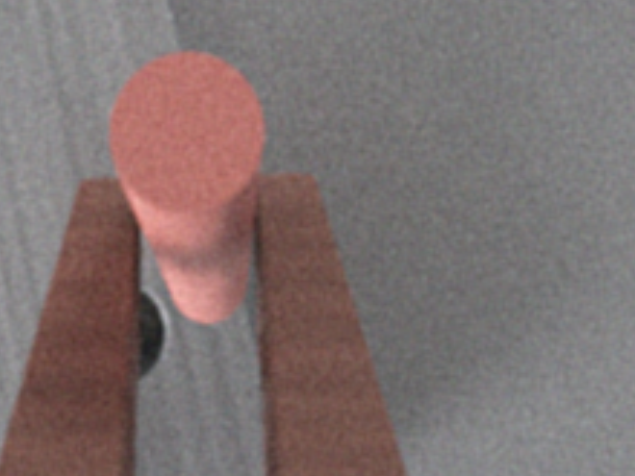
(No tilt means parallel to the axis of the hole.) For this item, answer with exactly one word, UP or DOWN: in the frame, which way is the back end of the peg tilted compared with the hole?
UP
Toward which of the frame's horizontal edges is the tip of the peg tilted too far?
Toward the bottom edge
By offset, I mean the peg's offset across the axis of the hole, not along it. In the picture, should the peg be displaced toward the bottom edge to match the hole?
Yes
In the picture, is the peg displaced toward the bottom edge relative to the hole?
No
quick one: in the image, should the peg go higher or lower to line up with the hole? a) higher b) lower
b
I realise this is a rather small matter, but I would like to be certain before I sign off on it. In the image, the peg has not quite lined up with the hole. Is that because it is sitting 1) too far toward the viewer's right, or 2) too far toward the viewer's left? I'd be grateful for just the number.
1
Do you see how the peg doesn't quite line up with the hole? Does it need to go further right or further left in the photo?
It needs to go further left.
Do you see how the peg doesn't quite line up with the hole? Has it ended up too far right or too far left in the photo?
It's ended up too far right.
